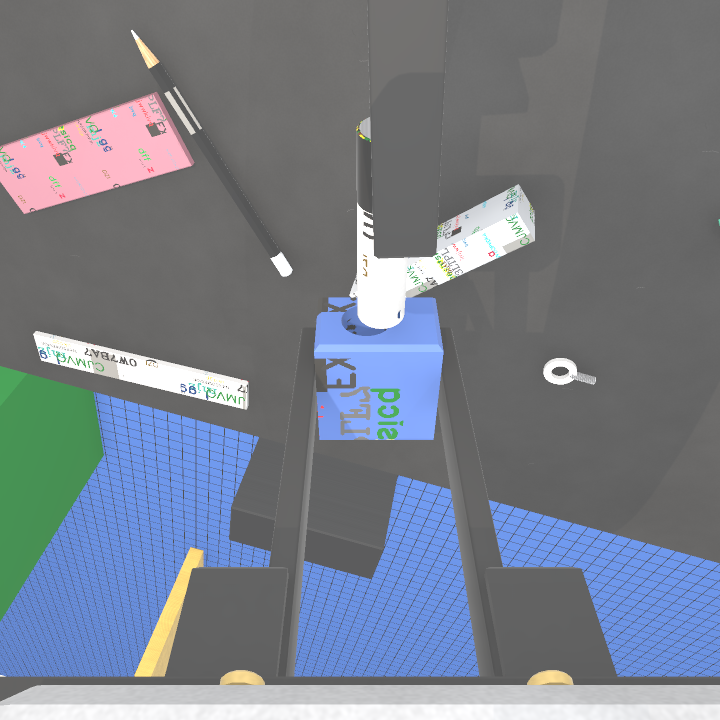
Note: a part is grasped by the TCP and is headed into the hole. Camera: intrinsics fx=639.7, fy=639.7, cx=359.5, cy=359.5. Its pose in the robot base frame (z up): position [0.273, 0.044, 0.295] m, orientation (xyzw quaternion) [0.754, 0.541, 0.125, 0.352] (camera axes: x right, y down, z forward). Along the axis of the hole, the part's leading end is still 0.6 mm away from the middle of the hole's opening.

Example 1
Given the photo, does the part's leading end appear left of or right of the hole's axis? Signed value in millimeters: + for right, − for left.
+3.2

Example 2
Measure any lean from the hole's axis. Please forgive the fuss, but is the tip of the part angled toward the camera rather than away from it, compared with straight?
No

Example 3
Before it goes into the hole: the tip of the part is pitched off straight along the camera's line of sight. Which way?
Away from the lens

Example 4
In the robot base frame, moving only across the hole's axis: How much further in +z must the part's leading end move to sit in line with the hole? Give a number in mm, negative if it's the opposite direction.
+2.1

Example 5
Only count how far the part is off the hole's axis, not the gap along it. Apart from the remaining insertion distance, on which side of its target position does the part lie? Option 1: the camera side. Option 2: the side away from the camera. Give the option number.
2

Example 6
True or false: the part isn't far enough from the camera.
False

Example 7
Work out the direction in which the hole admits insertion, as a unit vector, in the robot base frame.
[0.92, -0.39, 0.02]
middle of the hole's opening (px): (366, 320)
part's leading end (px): (380, 313)
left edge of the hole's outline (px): (341, 319)
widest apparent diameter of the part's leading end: 45 px
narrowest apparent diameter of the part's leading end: 30 px
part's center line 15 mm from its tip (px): (382, 260)
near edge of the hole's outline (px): (365, 336)
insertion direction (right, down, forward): [0.00, 0.75, 0.66]
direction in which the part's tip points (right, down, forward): [0.00, 0.68, 0.73]
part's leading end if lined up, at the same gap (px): (366, 318)
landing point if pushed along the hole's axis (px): (380, 315)
